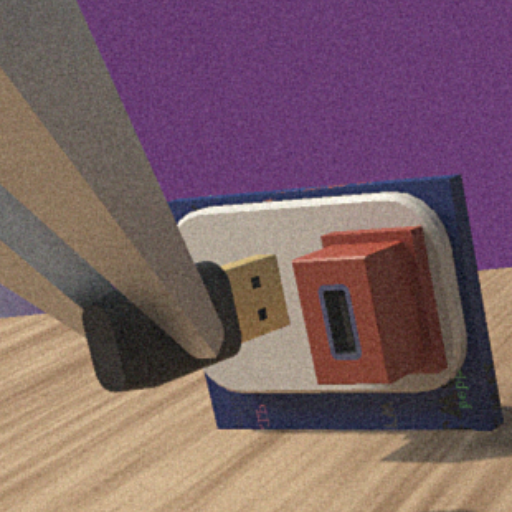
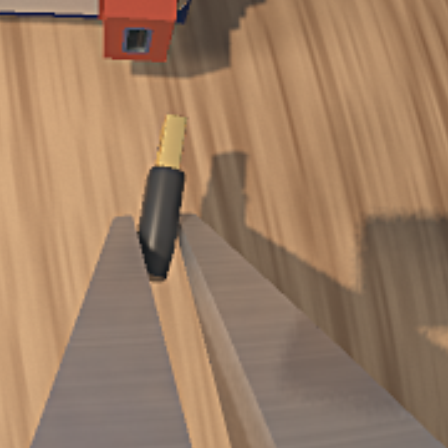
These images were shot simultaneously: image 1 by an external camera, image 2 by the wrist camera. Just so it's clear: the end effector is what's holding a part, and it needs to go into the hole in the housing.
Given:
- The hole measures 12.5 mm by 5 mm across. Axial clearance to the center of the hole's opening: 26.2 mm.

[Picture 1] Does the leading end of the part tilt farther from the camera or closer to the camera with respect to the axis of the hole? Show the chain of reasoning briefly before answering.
If it were straight, the part would be seen about 41° from end-on
It's seen about 48° from end-on
Its back end leans 48 - 41 = 7° farther from the camera, so its leading end points closer to the camera
Answer: closer

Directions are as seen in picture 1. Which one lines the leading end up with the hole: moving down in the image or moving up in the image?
down

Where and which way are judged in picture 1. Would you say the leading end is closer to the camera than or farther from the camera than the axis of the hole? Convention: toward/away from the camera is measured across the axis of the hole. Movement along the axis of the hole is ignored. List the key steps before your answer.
Picture 1: leading end at (274, 289), hole at (340, 322)
Picture 2: leading end at (173, 123), hole at (136, 40)
Let g be the gap along the axis, d the offset away from picture 1's camera, and s the offset downward in picture 1
s ≈ -9.7 mm
In picture 1 it looks 7.2 mm out along the axis: 0.63 g + 0.78 d + 0.02 s = 7.2
In picture 2 it looks 17.9 mm out along the axis: 0.89 g + 0.11 d + 0.43 s = 17.9
Solving: g = 26.2 mm, d = -11.7 mm
Answer: closer

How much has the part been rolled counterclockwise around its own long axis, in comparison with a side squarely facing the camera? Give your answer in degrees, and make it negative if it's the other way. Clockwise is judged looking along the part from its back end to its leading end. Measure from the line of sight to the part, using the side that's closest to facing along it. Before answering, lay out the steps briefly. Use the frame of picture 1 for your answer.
Across its leading end, its midline runs from (267, 253) to (281, 324)
Square to the camera, that would run from (260, 254) to (287, 323)
So it's rolled about 14° clockwise
Answer: -14
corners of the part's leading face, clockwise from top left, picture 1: (257, 253), (276, 253), (291, 324), (271, 324)
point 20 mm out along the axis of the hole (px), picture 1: (273, 353)
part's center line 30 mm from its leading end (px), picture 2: (152, 257)
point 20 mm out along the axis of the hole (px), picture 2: (133, 114)
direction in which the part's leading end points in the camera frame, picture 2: [0.17, -0.97, 0.19]
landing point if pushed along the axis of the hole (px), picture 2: (176, 19)
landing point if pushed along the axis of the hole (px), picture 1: (364, 254)

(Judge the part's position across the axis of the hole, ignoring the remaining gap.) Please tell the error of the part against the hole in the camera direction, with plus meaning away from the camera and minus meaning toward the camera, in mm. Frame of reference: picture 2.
-12.0 mm

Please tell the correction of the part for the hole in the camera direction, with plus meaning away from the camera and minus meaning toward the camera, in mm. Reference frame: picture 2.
+12.0 mm
